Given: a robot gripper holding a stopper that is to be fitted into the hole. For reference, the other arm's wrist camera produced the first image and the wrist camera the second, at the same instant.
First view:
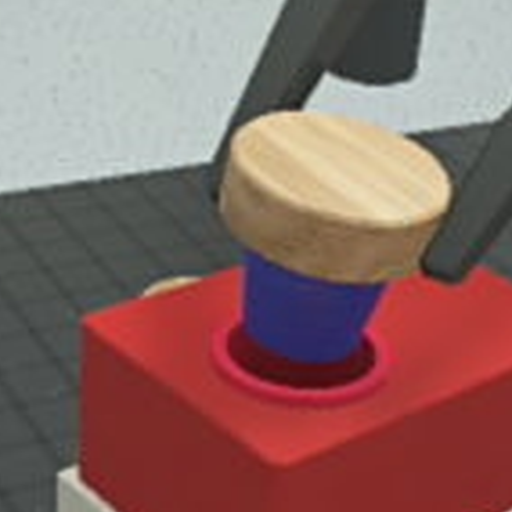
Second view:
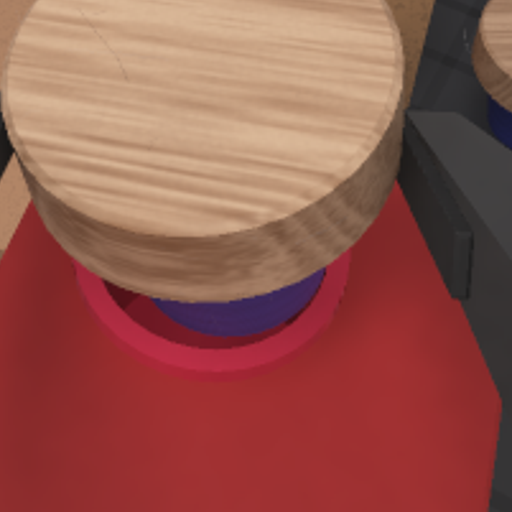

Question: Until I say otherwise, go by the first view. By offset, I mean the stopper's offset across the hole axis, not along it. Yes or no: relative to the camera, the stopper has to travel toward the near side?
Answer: Yes
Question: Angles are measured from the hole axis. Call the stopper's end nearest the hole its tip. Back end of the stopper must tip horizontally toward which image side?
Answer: Left
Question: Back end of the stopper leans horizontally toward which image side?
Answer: Right
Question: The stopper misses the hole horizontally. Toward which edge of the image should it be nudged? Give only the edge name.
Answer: right
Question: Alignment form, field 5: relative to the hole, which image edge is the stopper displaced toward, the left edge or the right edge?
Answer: Left edge
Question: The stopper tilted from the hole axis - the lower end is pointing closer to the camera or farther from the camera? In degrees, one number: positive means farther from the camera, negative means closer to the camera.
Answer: 4
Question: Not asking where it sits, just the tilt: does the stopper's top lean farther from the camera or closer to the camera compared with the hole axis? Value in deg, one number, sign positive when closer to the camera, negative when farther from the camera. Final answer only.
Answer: 4
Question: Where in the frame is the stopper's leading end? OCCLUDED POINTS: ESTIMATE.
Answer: [300, 325]
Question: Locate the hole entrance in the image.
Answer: [301, 348]
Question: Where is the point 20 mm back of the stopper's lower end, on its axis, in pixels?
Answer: [319, 250]
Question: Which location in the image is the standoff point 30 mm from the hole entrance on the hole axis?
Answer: [313, 227]
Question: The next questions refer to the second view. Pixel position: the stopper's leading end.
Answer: [231, 245]
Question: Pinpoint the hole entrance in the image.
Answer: [210, 237]
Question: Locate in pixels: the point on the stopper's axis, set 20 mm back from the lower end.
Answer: [216, 162]
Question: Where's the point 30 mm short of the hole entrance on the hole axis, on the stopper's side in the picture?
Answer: [219, 108]
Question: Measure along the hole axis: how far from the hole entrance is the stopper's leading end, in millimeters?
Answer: 3.5 mm
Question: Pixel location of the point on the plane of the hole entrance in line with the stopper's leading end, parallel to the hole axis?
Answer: [230, 259]
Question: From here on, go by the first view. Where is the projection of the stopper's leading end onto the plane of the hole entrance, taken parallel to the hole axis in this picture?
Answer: [298, 338]
